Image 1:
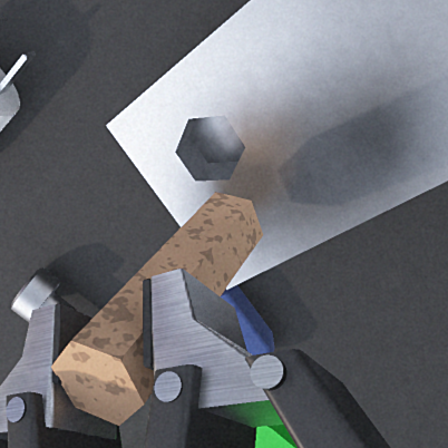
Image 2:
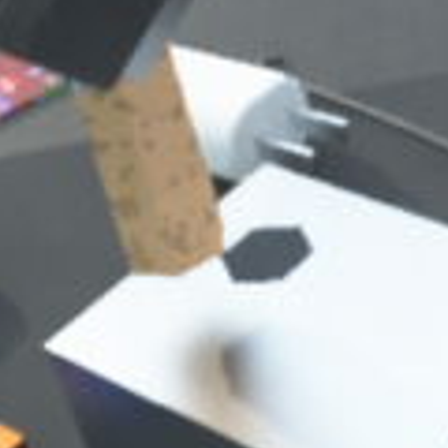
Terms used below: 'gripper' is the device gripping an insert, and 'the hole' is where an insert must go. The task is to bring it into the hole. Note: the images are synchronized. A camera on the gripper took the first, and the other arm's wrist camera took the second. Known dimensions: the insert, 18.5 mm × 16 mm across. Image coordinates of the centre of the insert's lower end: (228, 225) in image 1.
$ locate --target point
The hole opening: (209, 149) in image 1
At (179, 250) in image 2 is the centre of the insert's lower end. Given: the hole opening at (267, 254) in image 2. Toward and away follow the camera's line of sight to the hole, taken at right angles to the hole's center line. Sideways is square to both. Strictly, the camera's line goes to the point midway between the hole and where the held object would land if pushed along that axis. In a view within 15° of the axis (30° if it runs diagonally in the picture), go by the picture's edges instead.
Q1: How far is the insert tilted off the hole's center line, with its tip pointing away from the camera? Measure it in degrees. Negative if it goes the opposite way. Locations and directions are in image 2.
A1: -8

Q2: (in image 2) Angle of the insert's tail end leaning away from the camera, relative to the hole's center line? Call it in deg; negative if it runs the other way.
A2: +8

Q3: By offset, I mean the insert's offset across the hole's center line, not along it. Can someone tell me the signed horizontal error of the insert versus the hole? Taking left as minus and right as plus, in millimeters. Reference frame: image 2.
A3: -15 mm

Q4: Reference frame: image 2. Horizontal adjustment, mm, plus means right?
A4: 15 mm

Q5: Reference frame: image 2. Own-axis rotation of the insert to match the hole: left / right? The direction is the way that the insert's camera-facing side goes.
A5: Right

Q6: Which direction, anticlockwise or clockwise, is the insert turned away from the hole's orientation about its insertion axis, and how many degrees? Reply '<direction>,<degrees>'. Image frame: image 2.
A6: clockwise,13

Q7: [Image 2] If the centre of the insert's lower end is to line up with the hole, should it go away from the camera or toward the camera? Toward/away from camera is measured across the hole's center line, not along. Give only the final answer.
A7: Away

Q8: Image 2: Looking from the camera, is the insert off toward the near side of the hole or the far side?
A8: Near side
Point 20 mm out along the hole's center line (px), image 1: (188, 178)
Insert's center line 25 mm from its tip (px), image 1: (189, 272)
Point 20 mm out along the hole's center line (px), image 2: (242, 168)
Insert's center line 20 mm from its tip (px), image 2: (149, 151)
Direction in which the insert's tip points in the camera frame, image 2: [0.18, 0.90, 0.40]
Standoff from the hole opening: 13 mm
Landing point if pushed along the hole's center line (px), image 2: (197, 305)
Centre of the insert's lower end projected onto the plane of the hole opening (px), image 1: (238, 205)

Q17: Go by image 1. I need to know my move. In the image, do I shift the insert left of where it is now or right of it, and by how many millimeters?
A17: Left of it, 14 mm

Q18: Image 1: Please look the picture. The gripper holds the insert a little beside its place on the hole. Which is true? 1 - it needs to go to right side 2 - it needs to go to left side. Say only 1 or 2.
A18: 2
